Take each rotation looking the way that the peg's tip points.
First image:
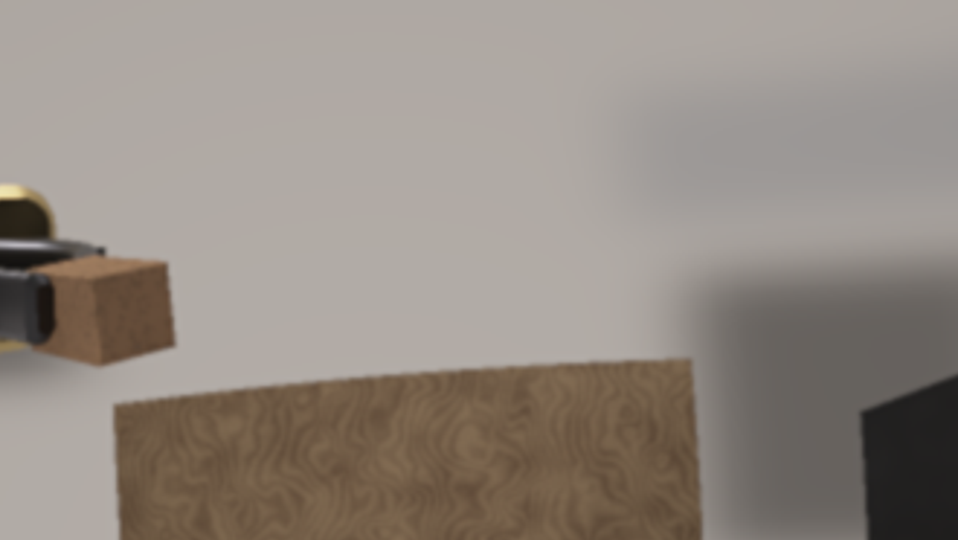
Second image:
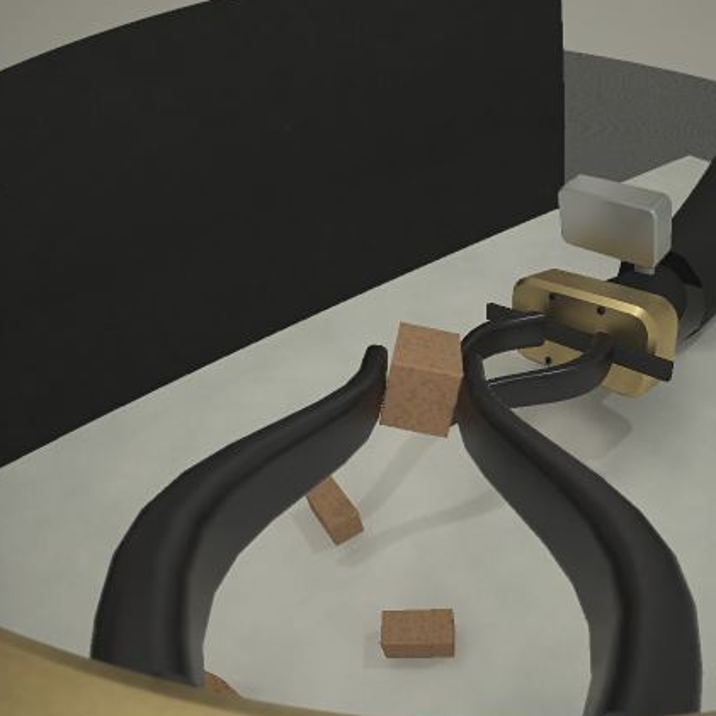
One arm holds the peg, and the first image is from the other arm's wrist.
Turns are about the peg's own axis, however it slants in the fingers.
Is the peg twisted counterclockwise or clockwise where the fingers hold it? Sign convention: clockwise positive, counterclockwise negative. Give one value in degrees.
7.1
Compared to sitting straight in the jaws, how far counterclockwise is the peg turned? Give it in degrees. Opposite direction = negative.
-7.1
